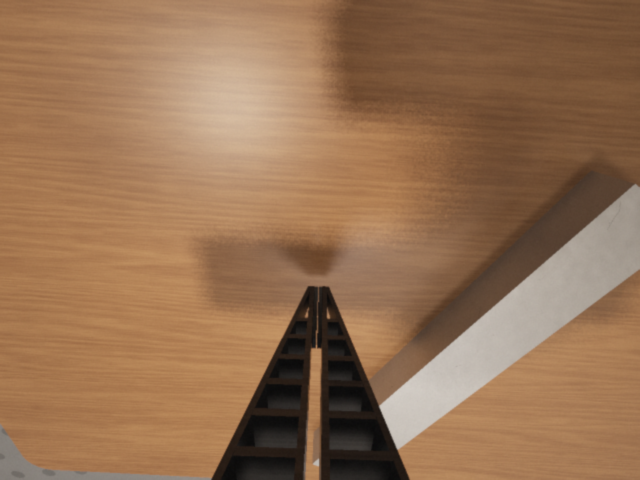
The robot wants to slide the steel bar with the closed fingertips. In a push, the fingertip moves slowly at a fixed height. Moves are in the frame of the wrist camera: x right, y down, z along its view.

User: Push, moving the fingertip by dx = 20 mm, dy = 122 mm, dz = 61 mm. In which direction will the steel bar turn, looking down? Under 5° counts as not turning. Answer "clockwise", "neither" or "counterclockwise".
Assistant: counterclockwise
